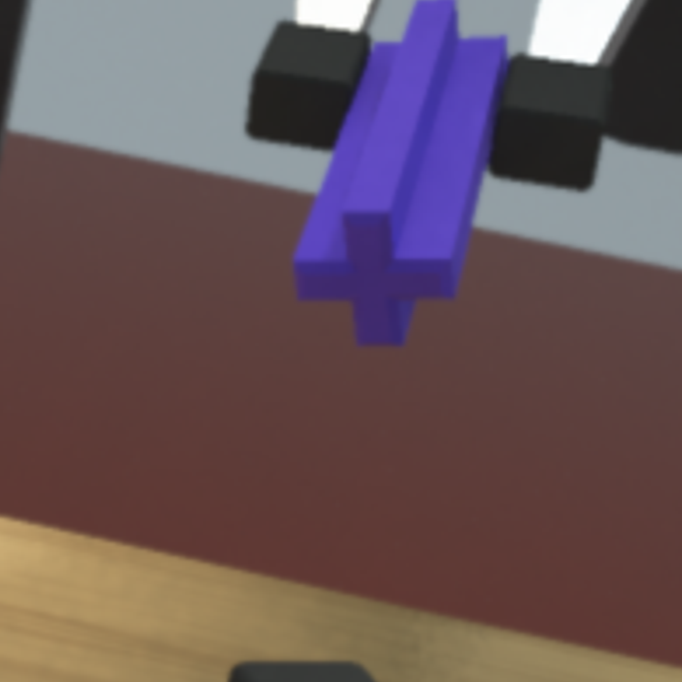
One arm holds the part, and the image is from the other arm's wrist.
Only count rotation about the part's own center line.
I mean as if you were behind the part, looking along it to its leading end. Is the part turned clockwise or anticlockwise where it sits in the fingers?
Clockwise
